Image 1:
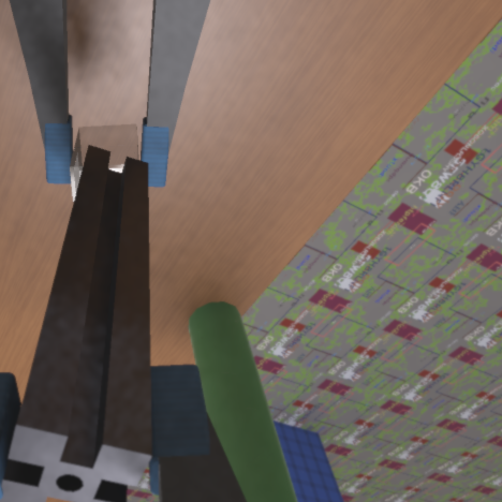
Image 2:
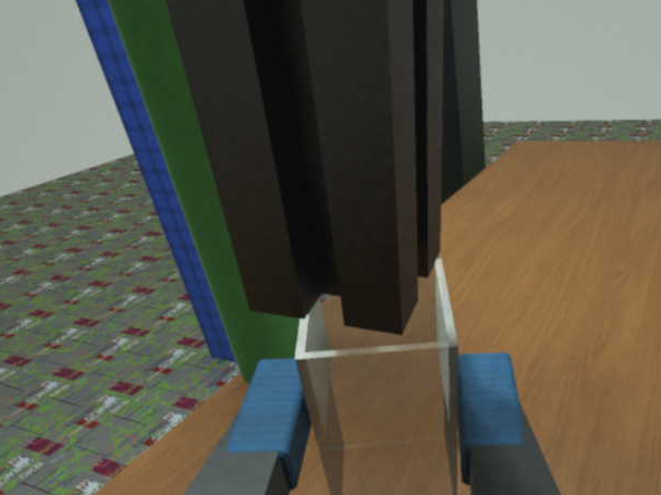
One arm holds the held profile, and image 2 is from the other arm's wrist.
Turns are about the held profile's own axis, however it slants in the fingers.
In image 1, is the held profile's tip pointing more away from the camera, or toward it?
away

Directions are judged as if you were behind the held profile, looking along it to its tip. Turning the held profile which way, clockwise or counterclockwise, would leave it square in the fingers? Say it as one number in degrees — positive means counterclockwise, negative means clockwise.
+19

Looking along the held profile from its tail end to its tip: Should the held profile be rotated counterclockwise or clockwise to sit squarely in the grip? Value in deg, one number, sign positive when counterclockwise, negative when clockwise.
+19

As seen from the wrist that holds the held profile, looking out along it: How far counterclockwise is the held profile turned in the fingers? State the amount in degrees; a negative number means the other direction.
-19
